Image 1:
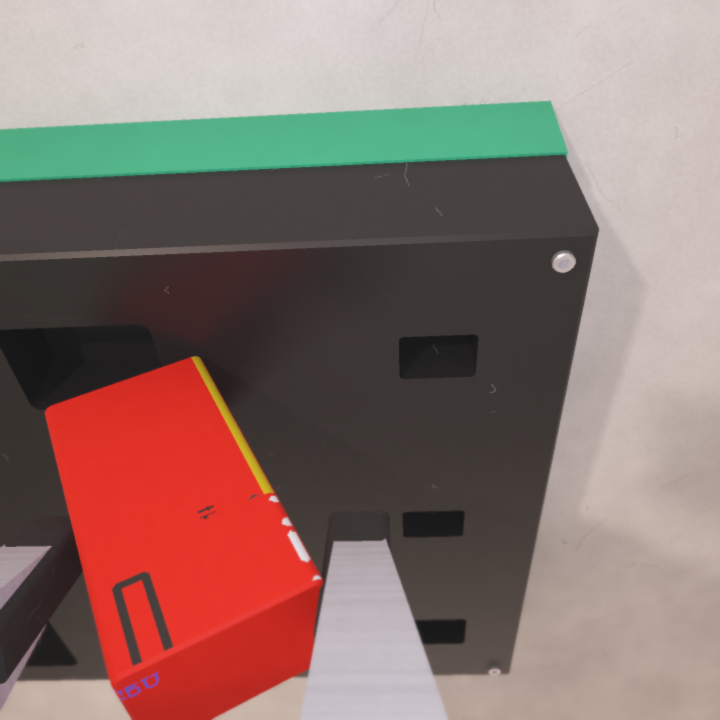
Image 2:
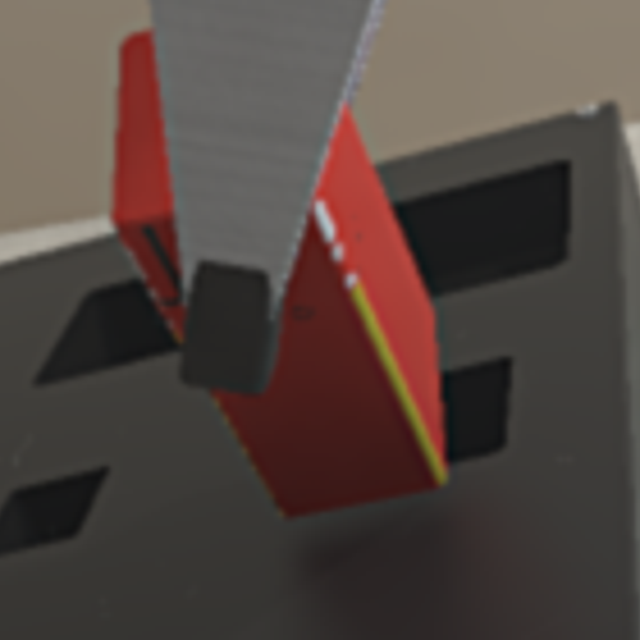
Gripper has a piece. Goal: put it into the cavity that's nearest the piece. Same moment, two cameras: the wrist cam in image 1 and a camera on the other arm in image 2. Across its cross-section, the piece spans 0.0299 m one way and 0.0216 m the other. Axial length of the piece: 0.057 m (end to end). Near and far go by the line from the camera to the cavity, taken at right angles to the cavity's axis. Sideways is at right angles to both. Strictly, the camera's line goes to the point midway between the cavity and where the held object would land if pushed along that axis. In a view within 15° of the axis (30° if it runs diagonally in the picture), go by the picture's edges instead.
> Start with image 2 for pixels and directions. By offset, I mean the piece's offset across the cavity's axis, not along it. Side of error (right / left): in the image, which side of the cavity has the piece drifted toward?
Left

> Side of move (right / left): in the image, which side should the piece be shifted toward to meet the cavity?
Right

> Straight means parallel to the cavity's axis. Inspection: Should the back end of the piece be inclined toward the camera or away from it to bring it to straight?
The back end should be inclined 28° away from the camera.

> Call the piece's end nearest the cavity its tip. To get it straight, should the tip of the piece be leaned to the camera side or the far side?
Lean it 28° to the camera side.

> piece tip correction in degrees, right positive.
-4

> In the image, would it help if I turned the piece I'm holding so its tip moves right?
No

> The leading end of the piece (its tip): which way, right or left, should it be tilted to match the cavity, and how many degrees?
Left, 4°

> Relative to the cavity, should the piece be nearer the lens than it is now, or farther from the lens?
Farther

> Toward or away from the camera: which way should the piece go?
Away from the camera
